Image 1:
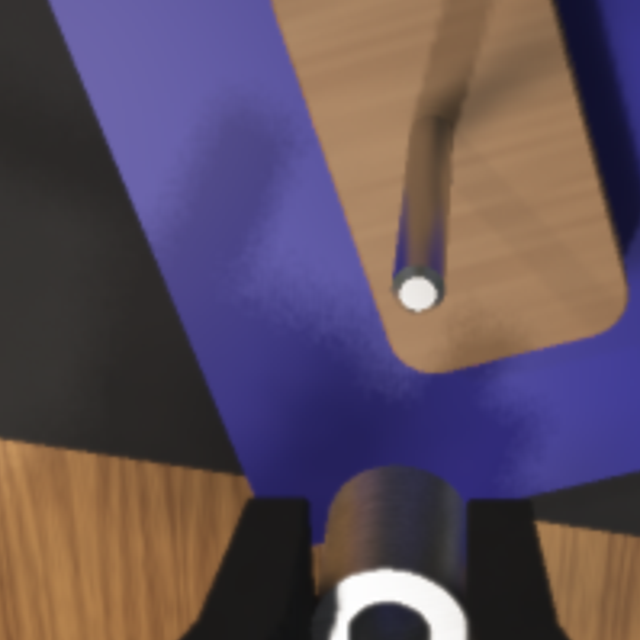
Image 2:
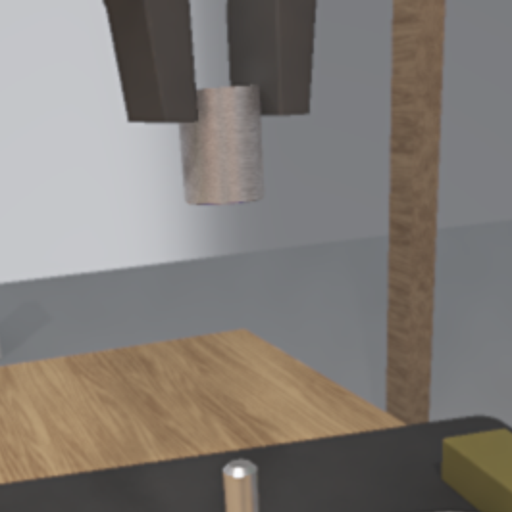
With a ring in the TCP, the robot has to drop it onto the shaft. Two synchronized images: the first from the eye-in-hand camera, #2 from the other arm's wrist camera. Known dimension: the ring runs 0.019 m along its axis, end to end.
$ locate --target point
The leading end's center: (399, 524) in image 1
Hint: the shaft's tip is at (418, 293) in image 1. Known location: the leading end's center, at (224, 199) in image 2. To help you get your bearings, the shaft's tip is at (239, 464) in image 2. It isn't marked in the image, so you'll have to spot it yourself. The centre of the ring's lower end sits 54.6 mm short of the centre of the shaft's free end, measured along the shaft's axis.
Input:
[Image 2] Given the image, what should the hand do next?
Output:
It's lined up and straight, so push it straight on.
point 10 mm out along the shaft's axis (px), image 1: (415, 328)
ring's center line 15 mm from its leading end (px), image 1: (391, 609)
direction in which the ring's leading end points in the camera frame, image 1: [0.04, -0.51, 0.86]
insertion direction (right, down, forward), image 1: [0.04, -0.51, 0.86]
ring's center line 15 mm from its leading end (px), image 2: (219, 113)
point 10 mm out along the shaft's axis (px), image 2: (237, 420)
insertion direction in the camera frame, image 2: [0.05, 0.91, 0.41]
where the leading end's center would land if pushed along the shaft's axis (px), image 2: (240, 464)
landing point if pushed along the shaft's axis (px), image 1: (418, 295)
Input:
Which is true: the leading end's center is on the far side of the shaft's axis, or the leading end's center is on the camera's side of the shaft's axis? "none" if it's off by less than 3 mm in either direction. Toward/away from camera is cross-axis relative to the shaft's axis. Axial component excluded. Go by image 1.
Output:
none
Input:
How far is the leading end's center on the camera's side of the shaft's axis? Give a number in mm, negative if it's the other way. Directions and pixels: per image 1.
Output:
-0.3
